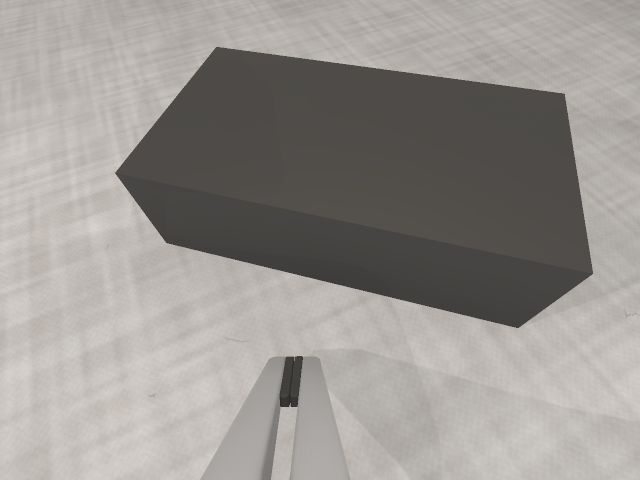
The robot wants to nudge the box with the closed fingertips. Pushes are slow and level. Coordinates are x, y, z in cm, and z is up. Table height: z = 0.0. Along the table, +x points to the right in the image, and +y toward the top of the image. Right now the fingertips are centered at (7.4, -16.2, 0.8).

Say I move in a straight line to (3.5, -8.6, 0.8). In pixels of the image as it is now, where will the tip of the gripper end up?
(208, 177)

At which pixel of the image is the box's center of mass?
(352, 173)

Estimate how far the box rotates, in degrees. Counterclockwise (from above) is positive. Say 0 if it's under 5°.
-22

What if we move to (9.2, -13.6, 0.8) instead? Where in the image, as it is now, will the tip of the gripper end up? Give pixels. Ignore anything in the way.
(348, 283)

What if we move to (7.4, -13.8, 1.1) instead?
(296, 283)

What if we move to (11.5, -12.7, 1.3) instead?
(413, 252)
